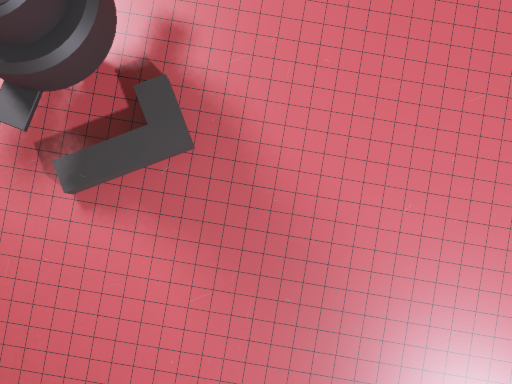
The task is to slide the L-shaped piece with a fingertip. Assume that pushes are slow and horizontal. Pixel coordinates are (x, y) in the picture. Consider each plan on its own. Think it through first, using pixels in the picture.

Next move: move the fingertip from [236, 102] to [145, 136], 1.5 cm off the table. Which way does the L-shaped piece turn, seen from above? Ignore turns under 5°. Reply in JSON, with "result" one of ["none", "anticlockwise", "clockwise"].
Center of mass: [133, 142]
The line of the push goes through the center of mass.
That leaves almost no lever to turn it.
Answer: {"result": "none"}

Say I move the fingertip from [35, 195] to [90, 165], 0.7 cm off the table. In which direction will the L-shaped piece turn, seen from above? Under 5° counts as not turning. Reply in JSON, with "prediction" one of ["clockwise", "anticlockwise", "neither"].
Center of mass: [133, 142]
Looking along the push, its line passes 0.1 cm left of the center of mass.
That leaves almost no lever to turn it.
Answer: {"prediction": "neither"}

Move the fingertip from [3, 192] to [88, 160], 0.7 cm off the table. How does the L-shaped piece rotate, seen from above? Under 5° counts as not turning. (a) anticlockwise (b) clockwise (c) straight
Center of mass: [133, 142]
The line of the push goes through the center of mass.
That leaves almost no lever to turn it.
Answer: c
